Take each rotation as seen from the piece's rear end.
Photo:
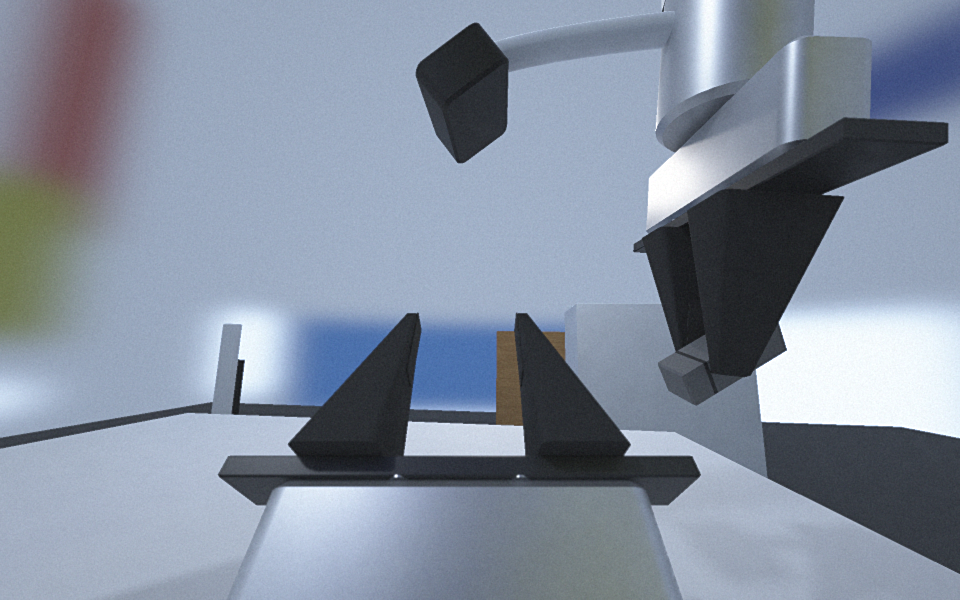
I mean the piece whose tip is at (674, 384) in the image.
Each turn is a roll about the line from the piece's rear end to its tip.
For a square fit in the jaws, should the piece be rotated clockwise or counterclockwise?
Clockwise
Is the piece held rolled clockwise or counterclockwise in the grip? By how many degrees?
17° counterclockwise
